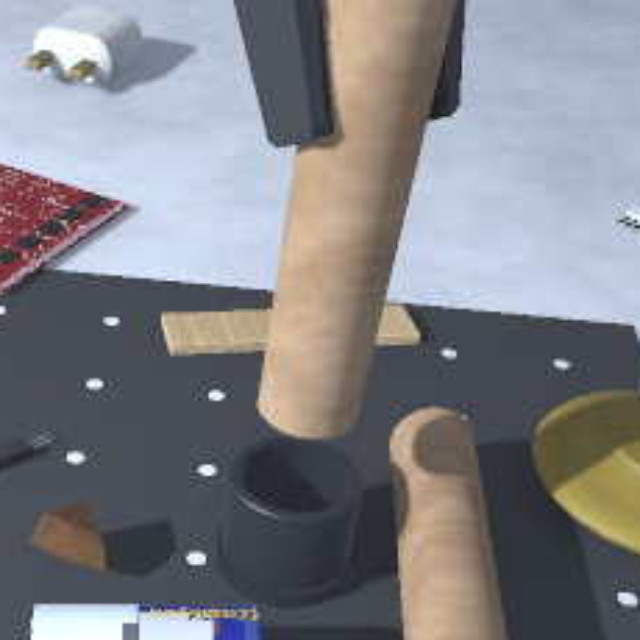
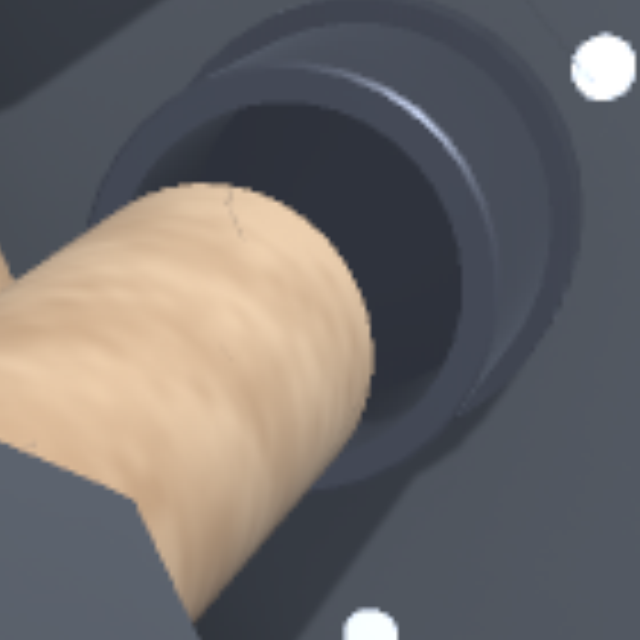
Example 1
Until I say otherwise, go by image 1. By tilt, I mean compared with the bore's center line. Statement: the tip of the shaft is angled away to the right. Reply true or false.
false
